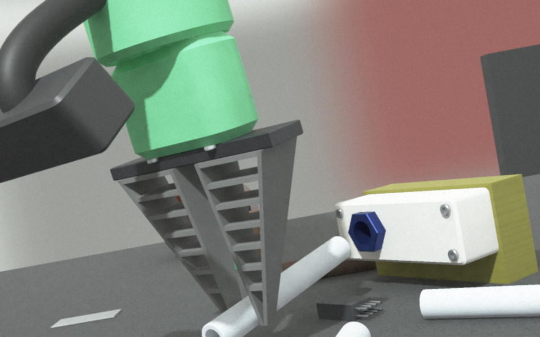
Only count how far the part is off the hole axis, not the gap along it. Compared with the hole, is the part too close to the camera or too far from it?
Too close
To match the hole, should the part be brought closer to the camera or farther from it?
Farther
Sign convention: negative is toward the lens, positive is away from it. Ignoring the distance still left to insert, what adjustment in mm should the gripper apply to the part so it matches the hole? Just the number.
3.5
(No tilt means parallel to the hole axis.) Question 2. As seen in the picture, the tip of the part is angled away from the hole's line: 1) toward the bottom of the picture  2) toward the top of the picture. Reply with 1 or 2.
2
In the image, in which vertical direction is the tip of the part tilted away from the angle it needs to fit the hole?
Up
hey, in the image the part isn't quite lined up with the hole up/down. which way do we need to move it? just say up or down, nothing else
up
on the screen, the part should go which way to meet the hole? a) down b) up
b
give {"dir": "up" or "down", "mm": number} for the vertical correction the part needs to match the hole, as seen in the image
{"dir": "up", "mm": 4.1}
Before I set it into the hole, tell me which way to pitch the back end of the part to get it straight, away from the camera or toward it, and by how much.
Away from the camera by 15°
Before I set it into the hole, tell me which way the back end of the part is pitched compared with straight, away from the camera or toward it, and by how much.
Toward the camera by 15°
